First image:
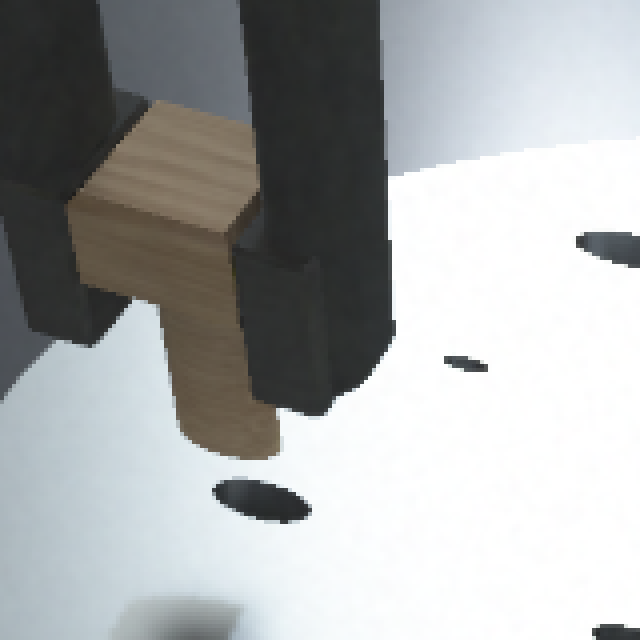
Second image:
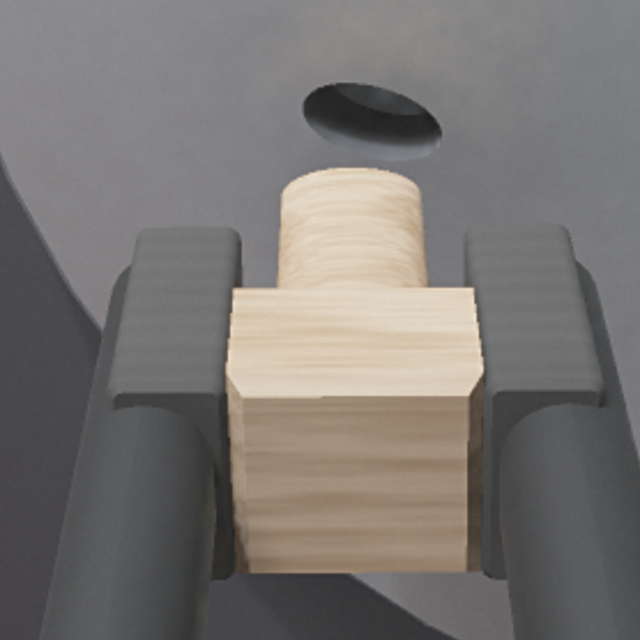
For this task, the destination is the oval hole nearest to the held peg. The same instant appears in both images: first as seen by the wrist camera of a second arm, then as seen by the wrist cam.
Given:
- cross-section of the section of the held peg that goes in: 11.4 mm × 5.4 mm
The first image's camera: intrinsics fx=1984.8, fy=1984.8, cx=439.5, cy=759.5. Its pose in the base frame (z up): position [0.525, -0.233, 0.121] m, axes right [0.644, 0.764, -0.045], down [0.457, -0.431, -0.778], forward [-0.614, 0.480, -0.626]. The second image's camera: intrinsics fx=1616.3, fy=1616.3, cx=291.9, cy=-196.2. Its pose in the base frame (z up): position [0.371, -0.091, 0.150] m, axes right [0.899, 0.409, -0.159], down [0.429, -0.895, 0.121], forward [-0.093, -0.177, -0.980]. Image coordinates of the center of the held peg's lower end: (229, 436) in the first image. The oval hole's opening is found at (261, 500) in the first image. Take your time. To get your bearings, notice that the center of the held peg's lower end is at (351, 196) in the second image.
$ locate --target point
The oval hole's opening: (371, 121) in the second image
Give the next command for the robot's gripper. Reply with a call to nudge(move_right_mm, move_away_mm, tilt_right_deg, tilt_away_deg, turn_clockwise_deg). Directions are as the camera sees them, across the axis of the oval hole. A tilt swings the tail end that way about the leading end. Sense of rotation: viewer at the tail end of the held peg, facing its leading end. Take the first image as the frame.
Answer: nudge(2.4, 2.4, 1, 15, 12)
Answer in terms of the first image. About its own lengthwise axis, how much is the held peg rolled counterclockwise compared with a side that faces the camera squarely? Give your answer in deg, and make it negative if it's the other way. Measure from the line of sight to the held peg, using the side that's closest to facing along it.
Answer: -34
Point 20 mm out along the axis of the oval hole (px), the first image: (240, 322)
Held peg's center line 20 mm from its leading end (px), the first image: (206, 276)
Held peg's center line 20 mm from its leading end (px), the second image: (354, 358)
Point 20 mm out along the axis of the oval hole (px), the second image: (342, 205)
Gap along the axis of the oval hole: 9 mm
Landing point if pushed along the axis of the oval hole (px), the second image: (364, 158)
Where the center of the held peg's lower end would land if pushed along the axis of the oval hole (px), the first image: (240, 515)
